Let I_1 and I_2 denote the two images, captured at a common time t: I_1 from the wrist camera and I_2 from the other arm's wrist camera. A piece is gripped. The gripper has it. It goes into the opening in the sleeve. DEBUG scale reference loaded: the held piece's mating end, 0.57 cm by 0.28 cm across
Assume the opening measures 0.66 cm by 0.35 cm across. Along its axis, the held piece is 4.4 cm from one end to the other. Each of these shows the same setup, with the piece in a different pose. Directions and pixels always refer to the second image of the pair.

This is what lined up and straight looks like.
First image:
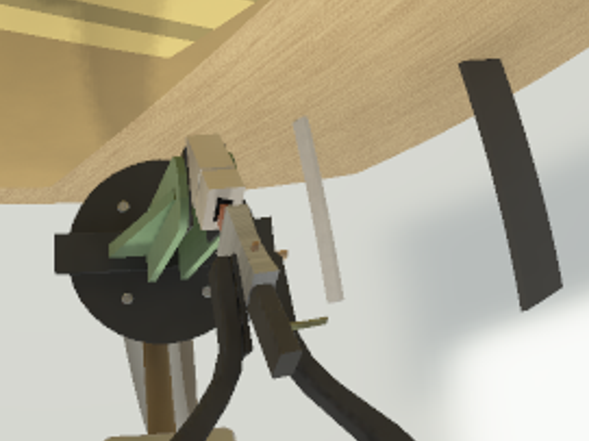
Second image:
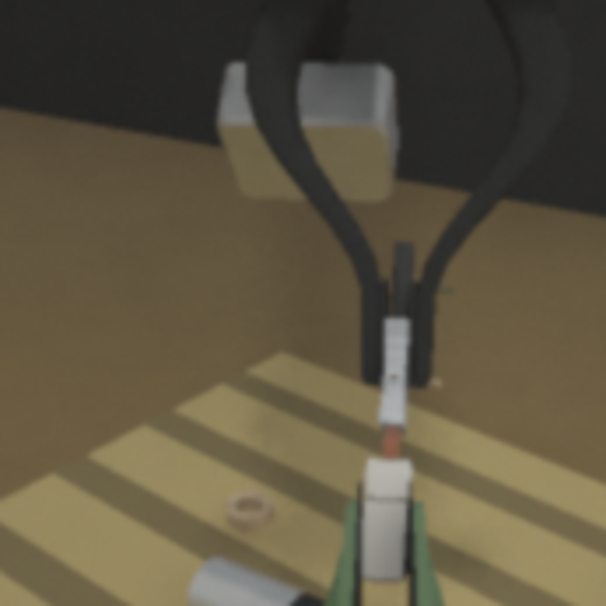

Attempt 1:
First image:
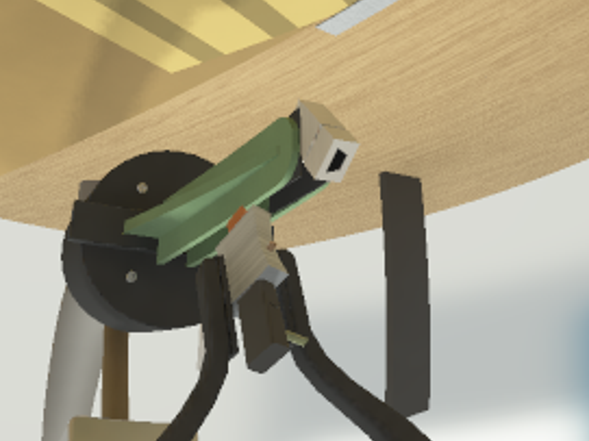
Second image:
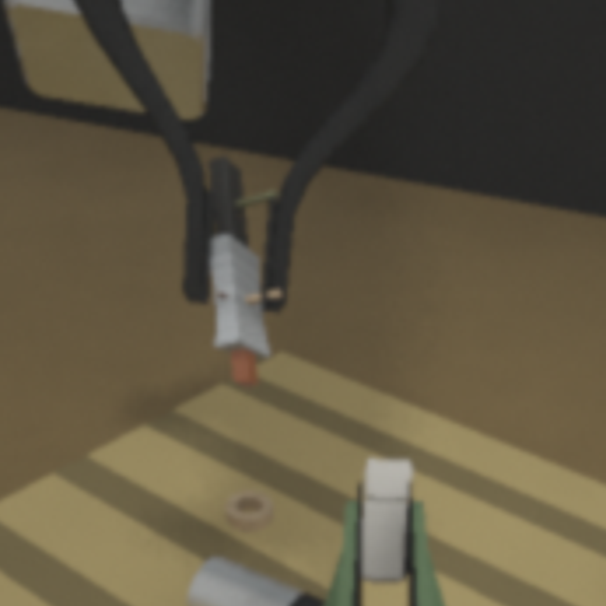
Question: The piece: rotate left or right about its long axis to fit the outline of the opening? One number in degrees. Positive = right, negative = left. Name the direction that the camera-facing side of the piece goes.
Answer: 13
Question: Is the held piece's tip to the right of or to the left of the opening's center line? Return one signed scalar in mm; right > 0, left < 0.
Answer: -29.3
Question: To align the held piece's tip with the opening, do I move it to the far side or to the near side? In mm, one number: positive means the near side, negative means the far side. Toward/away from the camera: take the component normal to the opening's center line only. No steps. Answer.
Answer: -6.5
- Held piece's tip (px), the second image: (247,384)

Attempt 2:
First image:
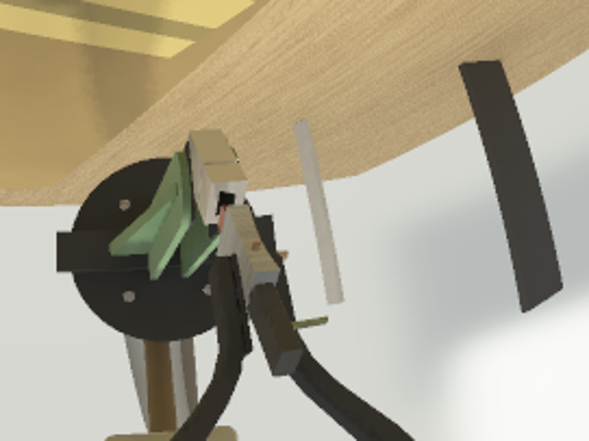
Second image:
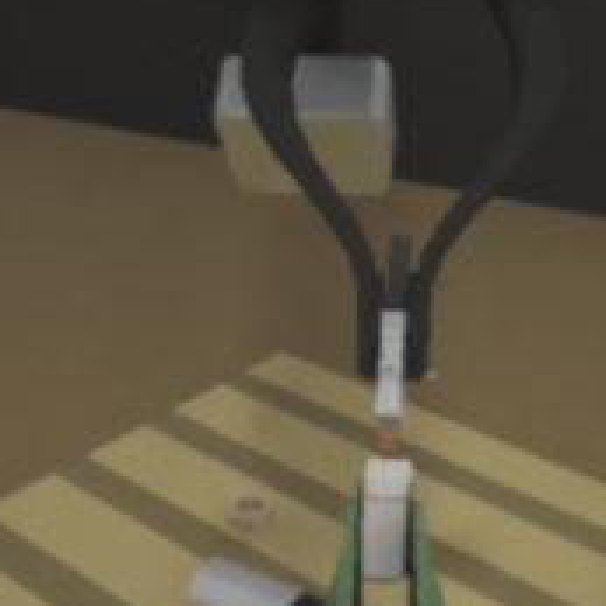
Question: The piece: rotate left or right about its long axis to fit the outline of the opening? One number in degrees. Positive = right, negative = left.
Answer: 1
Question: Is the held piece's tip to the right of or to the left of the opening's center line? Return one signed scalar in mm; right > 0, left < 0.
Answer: -0.8
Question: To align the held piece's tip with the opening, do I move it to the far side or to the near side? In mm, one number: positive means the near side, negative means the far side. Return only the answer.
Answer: -1.0
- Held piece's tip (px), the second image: (387,453)

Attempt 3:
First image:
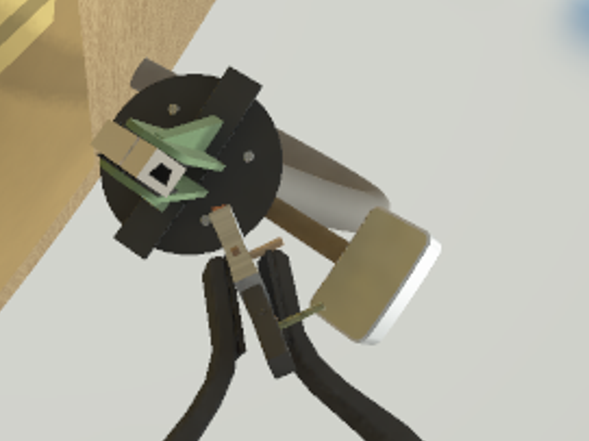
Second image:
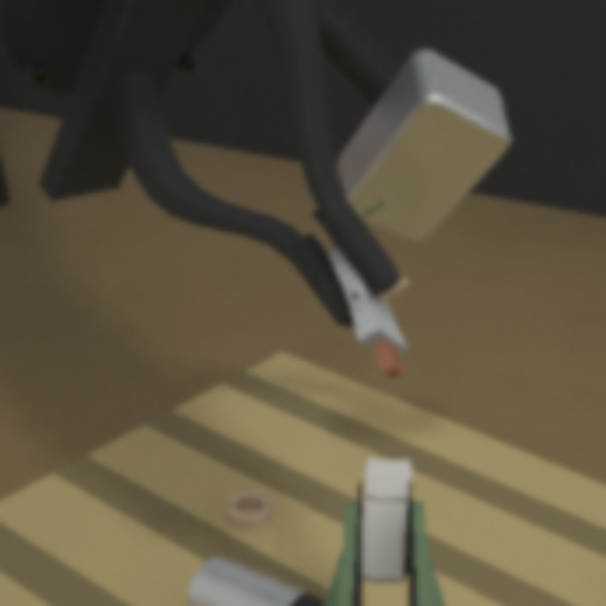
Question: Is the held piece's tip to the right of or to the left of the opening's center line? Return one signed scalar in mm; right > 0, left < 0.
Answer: -0.6
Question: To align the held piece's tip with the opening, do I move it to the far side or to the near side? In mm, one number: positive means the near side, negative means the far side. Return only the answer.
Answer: -5.5
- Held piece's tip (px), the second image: (394,373)

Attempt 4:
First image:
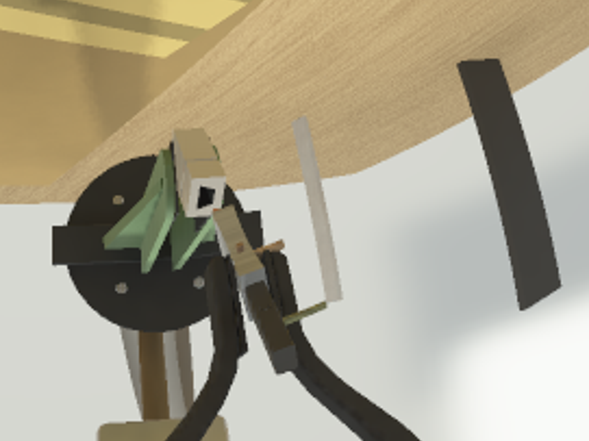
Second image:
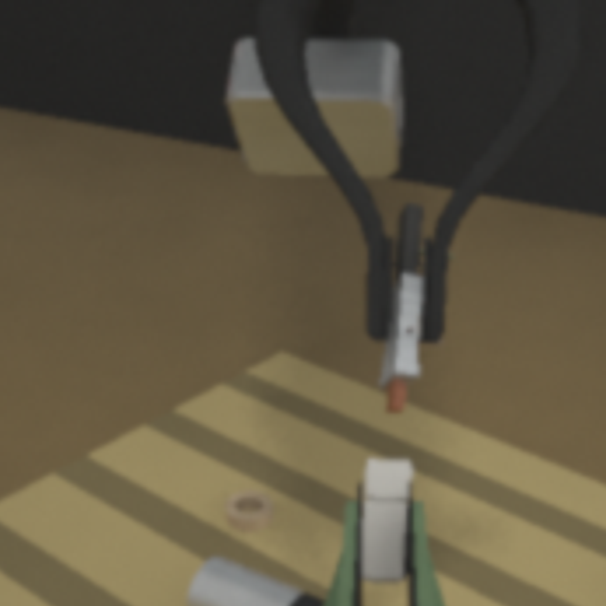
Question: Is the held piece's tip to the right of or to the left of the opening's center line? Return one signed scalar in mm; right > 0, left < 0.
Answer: 0.3
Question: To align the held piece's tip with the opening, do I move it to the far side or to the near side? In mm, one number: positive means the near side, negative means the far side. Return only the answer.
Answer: 3.7
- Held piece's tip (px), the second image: (395,411)

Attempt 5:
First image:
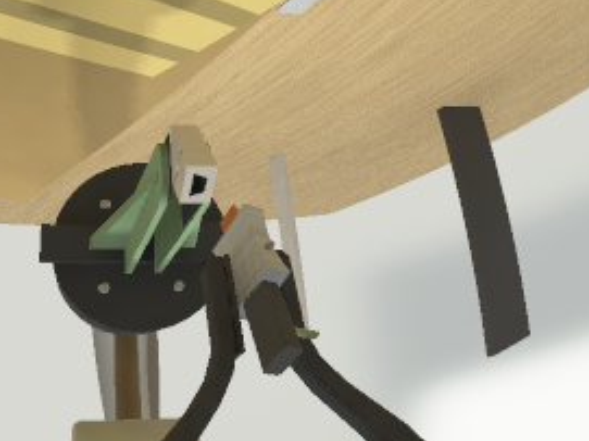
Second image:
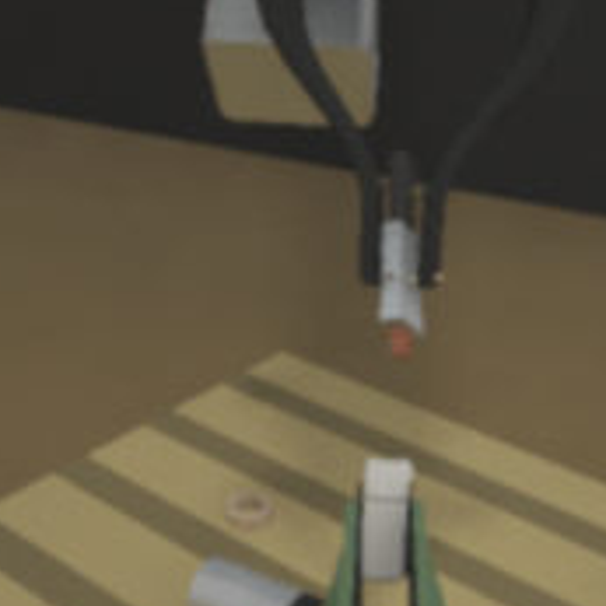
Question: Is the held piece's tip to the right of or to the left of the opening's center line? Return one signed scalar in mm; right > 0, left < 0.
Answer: 0.8
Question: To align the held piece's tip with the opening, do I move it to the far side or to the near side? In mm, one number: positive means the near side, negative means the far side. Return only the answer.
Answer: 8.3
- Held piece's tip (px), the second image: (402,356)
